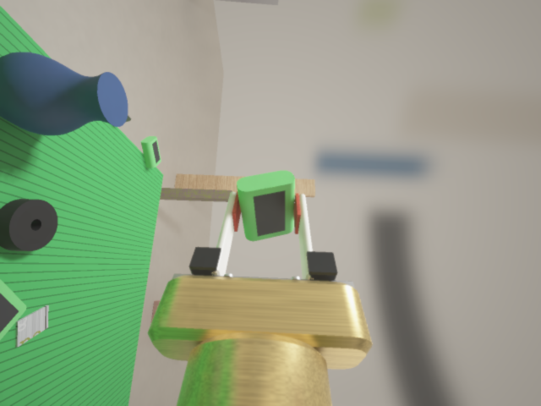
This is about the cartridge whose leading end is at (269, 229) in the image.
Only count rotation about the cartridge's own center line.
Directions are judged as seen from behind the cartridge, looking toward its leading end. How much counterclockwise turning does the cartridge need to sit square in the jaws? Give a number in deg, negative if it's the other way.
-16
